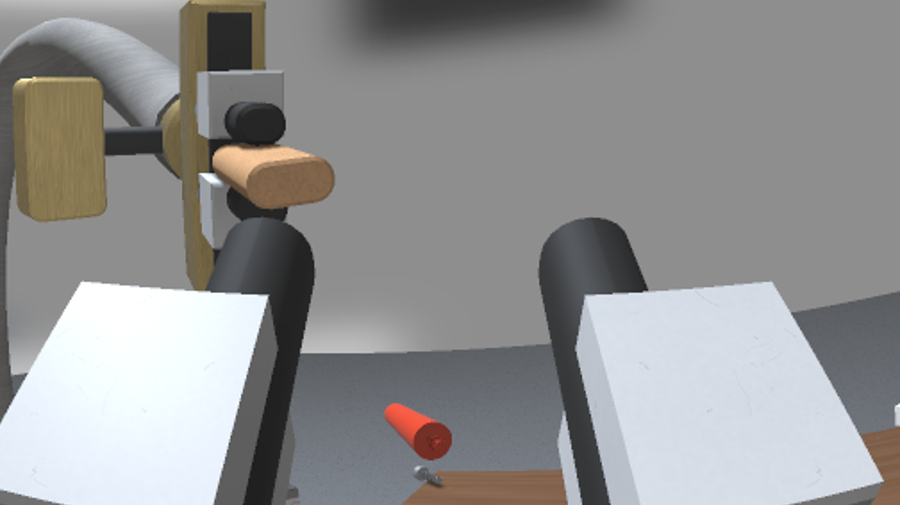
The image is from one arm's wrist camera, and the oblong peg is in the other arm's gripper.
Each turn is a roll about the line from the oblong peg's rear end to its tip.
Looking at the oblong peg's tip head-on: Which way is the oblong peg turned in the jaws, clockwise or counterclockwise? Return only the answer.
counterclockwise

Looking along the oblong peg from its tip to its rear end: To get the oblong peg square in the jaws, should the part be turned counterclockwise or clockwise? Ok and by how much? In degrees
clockwise, 4.6 degrees

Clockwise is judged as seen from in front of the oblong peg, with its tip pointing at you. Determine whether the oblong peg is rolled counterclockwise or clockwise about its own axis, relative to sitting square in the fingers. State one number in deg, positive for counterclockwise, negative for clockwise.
4.6

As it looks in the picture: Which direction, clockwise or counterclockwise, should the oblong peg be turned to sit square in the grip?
clockwise
